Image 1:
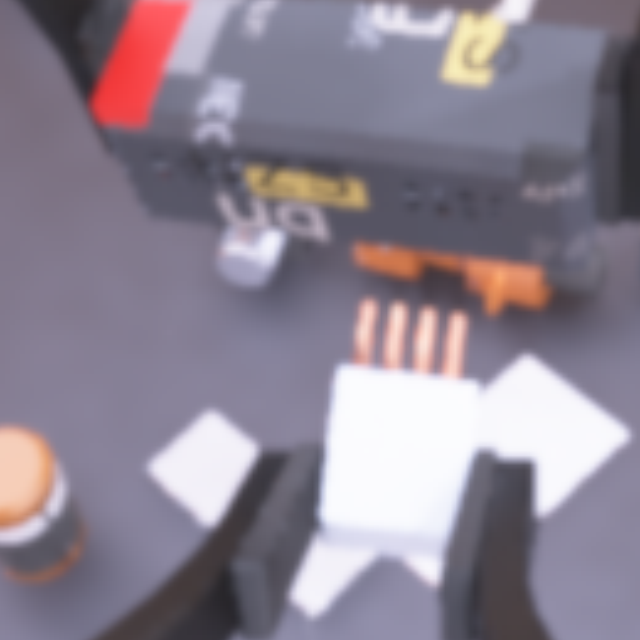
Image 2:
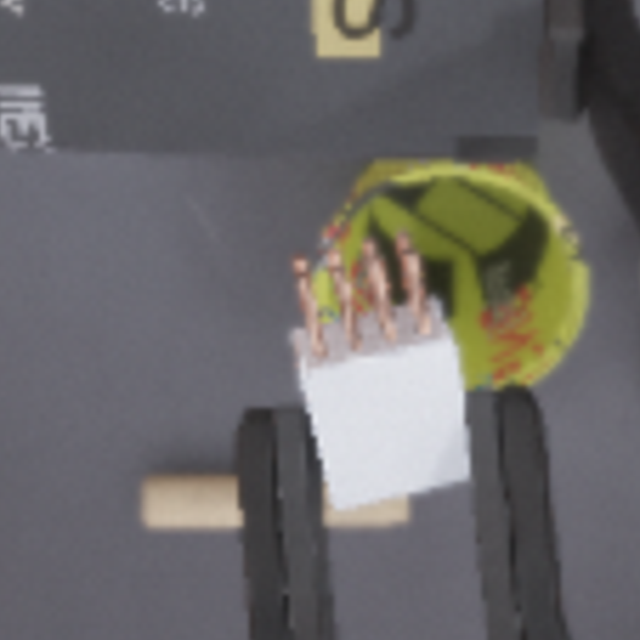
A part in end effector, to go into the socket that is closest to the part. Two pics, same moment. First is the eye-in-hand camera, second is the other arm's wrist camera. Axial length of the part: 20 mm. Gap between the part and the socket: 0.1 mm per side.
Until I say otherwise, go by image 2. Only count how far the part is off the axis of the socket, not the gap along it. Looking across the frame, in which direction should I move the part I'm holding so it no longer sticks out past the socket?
To the right.

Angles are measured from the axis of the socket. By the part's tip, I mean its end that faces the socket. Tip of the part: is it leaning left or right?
Left.

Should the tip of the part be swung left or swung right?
It should be swung right.
